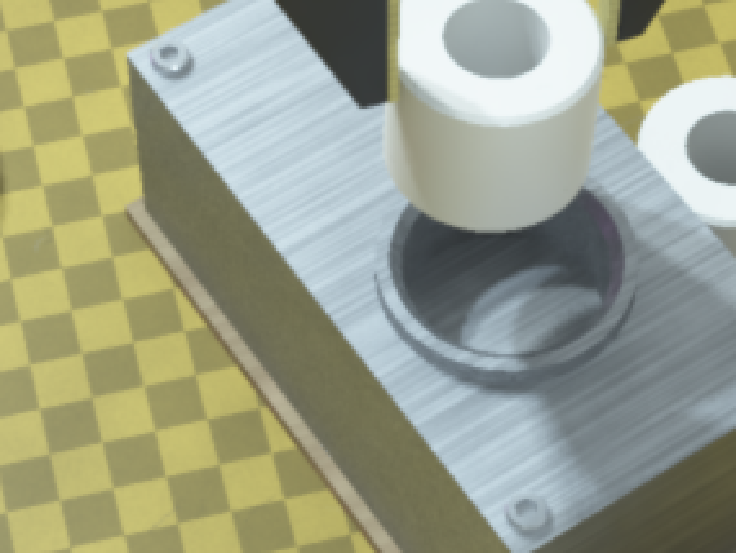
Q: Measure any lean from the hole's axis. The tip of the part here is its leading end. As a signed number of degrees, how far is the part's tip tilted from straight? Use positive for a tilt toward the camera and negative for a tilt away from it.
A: +3°
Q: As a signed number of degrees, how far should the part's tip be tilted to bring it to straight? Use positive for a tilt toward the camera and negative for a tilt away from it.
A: -3°
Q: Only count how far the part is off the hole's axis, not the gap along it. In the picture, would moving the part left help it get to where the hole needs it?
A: No
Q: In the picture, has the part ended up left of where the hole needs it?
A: Yes
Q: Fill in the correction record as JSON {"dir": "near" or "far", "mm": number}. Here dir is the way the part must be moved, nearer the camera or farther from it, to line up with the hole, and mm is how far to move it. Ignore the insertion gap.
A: {"dir": "near", "mm": 8.3}
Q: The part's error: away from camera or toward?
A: Away from the camera.
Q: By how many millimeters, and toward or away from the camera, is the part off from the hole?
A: 8.3 mm away from the camera.
